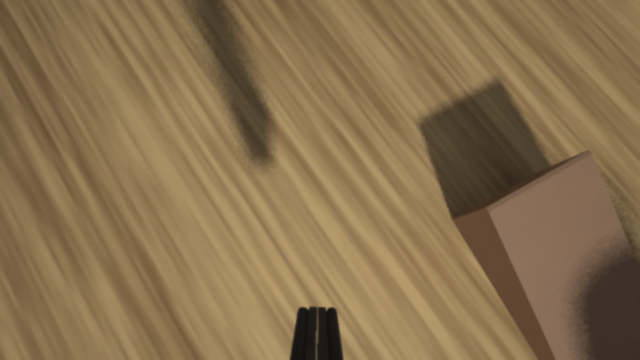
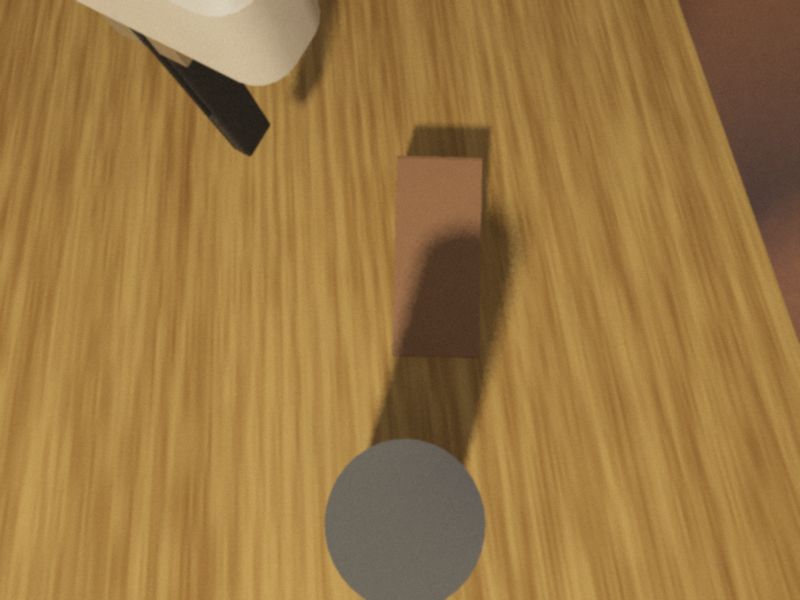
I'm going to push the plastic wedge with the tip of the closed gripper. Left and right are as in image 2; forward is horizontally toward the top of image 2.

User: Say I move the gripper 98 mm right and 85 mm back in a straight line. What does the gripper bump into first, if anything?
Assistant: Nothing
